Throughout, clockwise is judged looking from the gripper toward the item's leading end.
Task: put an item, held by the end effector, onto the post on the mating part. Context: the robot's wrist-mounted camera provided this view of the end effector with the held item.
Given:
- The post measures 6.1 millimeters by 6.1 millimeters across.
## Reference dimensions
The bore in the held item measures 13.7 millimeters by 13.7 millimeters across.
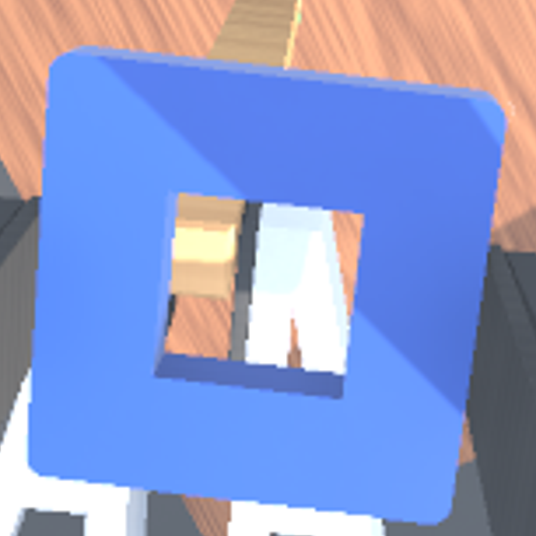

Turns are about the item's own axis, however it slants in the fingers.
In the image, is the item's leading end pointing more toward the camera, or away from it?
Away
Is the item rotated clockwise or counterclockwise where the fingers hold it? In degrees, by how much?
0°
